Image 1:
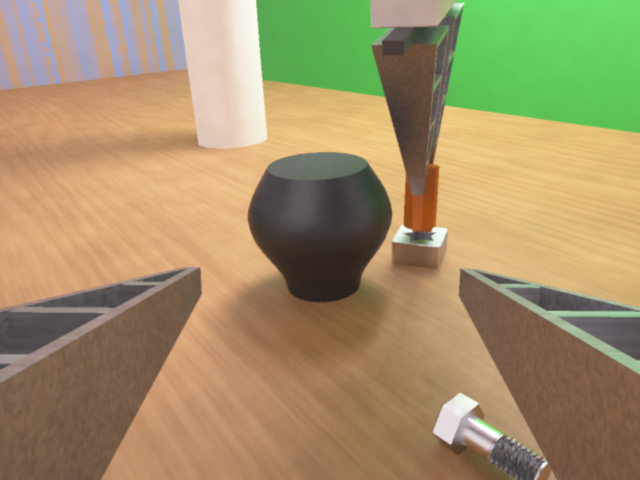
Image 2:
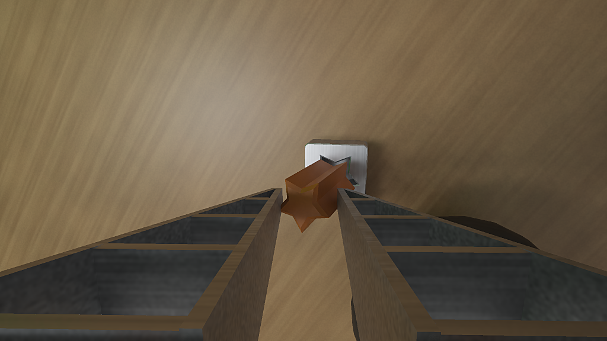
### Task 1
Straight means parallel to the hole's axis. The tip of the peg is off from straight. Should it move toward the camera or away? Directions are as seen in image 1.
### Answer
away
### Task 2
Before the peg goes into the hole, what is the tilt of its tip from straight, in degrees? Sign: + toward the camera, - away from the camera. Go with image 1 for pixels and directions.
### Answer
+11°
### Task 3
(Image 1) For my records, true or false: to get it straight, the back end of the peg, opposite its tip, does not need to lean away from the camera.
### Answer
True
